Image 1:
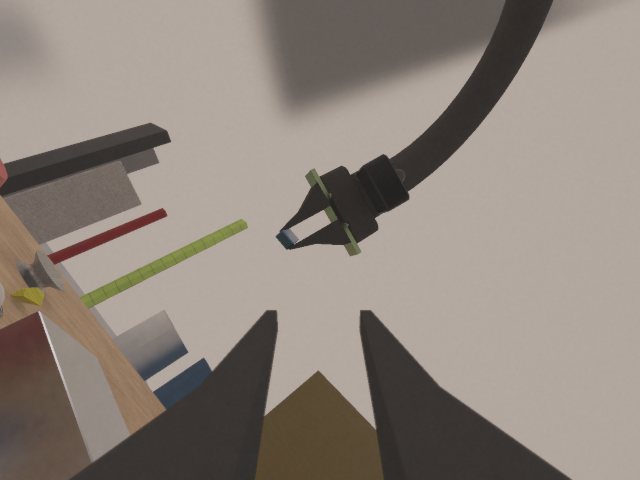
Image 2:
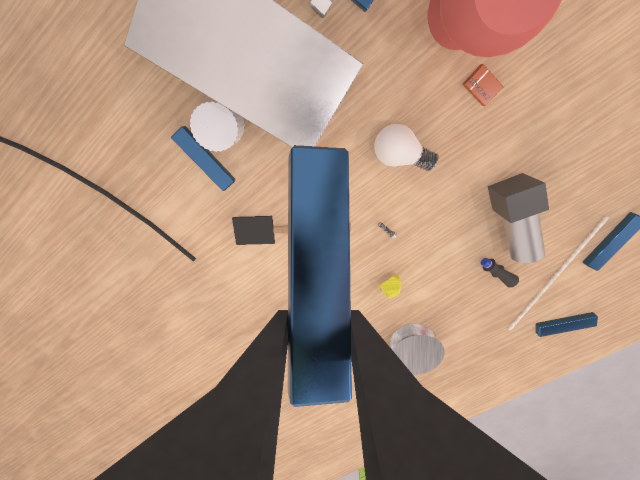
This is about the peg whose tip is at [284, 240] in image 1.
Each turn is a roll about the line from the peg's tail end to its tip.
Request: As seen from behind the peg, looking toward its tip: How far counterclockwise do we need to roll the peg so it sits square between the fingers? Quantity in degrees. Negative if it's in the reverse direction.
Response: 10.9
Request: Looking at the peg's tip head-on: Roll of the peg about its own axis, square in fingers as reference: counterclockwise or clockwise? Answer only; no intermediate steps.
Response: counterclockwise
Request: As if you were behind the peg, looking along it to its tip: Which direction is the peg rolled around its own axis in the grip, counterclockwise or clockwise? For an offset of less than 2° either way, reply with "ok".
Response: clockwise
